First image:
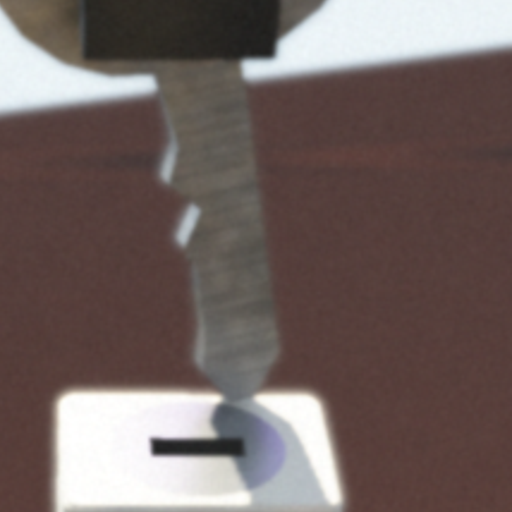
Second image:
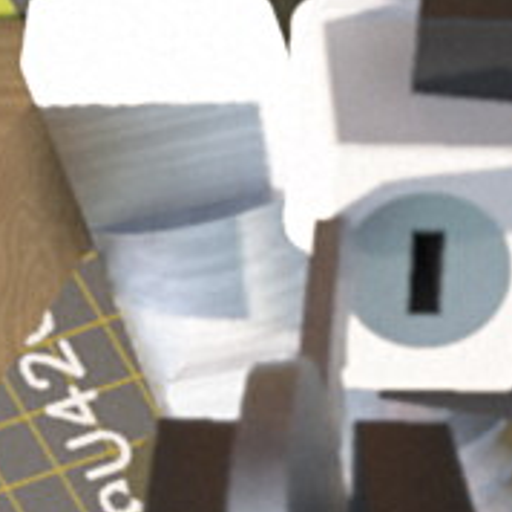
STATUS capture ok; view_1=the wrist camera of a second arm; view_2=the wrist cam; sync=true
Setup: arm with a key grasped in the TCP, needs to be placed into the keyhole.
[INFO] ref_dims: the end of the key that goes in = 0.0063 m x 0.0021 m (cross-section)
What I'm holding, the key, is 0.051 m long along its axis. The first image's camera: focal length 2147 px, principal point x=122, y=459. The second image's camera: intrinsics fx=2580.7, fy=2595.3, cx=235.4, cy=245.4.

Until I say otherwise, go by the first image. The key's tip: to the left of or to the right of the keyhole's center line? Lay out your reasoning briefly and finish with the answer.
Leading end at x=238, y=393, keyhole at x=197, y=447
Gap along the axis ≈ 0.4 mm
Pushed straight in, it lands at x=237, y=398
Its miss has a component of 37.2 px to the right
Scale that way ≈ 14.25 px/mm
Offset = 37.2 / 14.25 = 2.6 mm
=> right
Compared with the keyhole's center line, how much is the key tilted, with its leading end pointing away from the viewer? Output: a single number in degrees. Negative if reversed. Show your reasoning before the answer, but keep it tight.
If it were straight, the key would be seen about 59° from end-on
It's seen about 63° from end-on
Its rear end leans 63 - 59 = 4° away from the viewer, so its leading end points toward the viewer
=> -4
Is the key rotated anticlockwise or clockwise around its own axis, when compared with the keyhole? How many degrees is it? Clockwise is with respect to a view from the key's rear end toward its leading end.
anticlockwise, 11°
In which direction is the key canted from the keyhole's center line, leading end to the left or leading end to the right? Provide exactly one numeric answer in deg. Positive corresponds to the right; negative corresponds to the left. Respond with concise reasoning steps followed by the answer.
Leading end at x=238, y=393
20 mm back along its center line: x=201, y=130
If it were straight, that would be at x=258, y=136
The difference has a component of 56.7 px to the left
At about 15.01 px/mm, that's 56.7 / 15.01 = 3.8 mm
Its rear end leans asin(3.8 / 20) = 11° that way, so its leading end points to the right
=> 11
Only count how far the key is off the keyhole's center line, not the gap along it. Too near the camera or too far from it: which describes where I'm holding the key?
Too far from it.
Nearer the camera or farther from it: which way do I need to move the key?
Nearer the camera.
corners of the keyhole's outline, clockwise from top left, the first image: x=148, y=437, x=243, y=438, x=246, y=457, x=150, y=457
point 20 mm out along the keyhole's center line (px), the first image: x=214, y=184
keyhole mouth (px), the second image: x=426, y=272
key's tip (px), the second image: x=337, y=228
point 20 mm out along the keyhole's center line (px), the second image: x=451, y=409
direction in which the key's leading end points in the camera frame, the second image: [0.08, -0.57, 0.82]
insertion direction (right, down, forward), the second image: [-0.01, -0.42, 0.91]
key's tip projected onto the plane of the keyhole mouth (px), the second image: x=336, y=226
